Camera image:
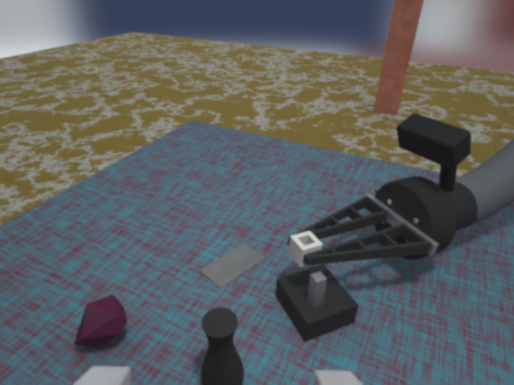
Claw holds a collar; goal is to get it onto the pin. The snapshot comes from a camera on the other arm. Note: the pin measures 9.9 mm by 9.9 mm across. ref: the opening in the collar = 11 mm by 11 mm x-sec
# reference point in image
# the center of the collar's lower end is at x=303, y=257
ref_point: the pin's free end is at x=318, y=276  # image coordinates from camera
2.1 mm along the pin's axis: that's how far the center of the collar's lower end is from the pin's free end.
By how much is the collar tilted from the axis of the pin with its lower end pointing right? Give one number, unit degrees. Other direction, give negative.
-2.5
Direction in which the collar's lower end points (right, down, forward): [-0.05, 0.85, 0.52]

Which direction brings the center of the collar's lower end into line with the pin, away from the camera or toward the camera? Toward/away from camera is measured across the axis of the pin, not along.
Toward

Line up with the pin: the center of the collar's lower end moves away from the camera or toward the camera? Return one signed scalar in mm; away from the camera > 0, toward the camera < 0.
-18.3
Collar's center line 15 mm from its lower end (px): x=305, y=243
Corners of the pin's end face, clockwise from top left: x=310, y=274, x=320, y=271, x=327, y=278, x=316, y=282
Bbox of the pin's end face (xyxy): [310, 271, 327, 282]
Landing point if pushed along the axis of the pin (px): x=303, y=259
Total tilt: 2.8°
